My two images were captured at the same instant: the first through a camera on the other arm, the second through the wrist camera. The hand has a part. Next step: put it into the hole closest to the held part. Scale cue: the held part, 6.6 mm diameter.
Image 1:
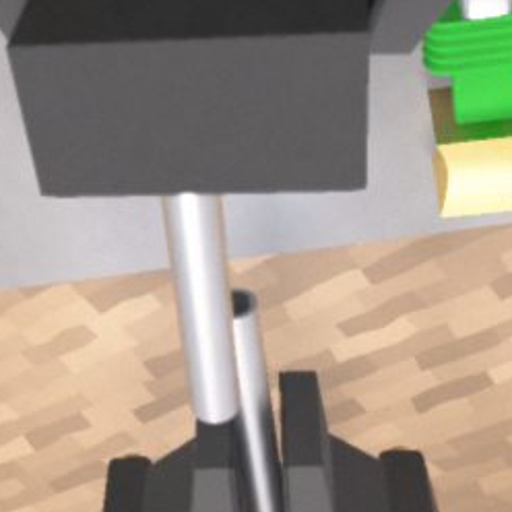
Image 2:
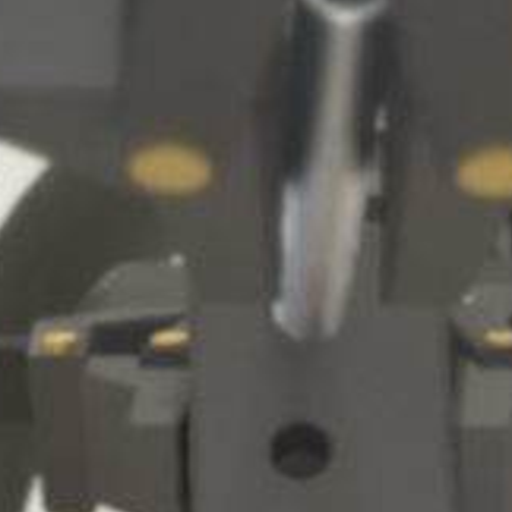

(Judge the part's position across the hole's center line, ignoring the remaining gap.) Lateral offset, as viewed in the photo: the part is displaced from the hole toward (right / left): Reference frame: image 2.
Right
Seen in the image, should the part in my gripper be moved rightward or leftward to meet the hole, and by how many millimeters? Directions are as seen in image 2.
Leftward, 1.3 mm
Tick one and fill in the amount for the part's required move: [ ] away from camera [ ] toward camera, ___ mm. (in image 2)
Toward camera, 0.8 mm
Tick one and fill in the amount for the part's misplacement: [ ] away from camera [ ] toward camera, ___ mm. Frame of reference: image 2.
Away from camera, 0.8 mm
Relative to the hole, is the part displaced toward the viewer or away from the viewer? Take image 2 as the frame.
Away from the viewer
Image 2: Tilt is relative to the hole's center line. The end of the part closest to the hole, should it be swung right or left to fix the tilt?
It should be swung right.
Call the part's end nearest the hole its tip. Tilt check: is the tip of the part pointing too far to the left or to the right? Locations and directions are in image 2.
left
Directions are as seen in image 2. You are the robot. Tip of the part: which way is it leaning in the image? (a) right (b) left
b
